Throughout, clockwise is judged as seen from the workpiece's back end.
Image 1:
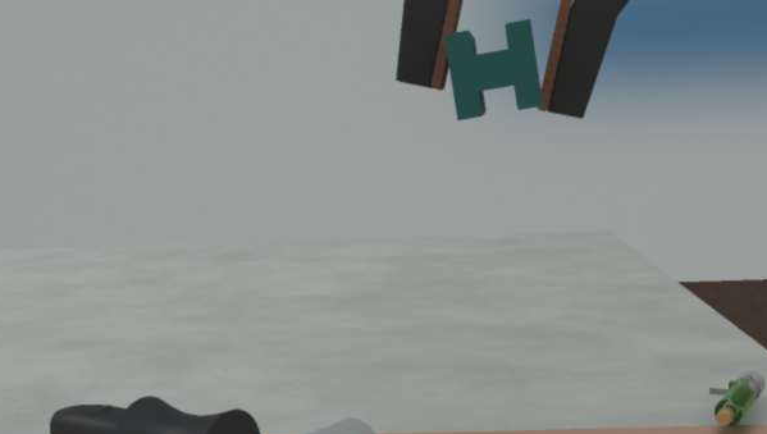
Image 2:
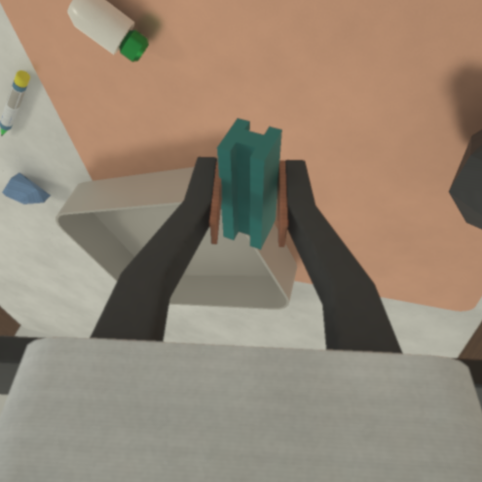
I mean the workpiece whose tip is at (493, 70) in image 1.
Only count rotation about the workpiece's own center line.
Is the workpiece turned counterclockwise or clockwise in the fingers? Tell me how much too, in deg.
Clockwise, 21 degrees
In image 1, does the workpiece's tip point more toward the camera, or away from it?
Toward
